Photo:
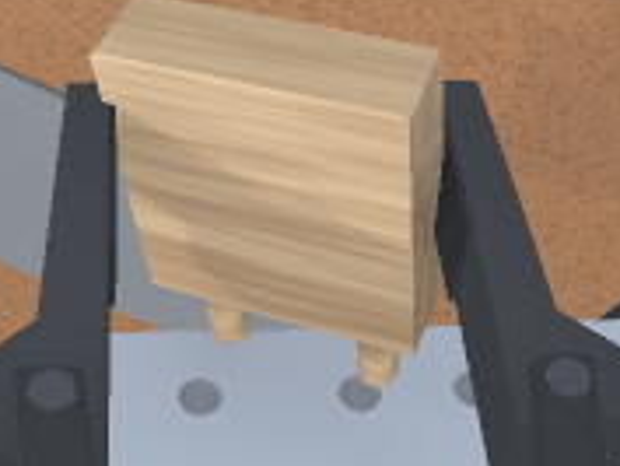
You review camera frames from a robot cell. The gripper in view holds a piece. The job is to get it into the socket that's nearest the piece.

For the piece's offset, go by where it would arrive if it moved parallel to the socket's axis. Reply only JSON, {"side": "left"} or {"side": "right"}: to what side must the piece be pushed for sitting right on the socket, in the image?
{"side": "left"}

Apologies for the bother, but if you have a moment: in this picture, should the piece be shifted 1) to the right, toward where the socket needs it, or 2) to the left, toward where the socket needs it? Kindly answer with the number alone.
2

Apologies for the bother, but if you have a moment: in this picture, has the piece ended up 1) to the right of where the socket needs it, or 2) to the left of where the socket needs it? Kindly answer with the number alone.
1

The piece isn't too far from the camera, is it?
Yes, it is.

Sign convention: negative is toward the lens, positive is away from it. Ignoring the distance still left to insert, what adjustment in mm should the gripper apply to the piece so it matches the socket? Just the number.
-6.7

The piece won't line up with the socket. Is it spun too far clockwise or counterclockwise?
It's spun 27° too far clockwise.

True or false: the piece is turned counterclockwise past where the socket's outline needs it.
False

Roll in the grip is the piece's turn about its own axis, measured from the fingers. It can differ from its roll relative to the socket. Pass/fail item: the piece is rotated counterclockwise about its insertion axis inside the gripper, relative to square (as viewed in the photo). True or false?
False

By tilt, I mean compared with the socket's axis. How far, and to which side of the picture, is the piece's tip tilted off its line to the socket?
10° to the right

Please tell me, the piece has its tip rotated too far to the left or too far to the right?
Too far to the right.
